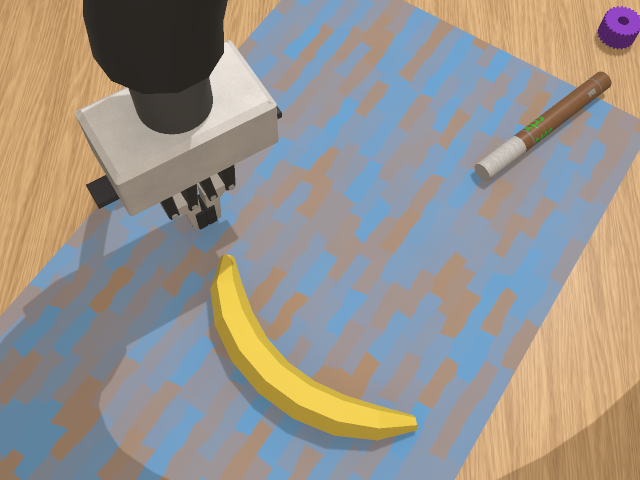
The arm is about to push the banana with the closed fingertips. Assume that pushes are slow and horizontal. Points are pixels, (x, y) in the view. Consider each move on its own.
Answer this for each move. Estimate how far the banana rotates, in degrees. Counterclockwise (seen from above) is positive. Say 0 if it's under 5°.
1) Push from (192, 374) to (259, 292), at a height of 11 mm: -30
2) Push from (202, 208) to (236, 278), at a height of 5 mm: 0
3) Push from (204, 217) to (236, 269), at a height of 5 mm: 0
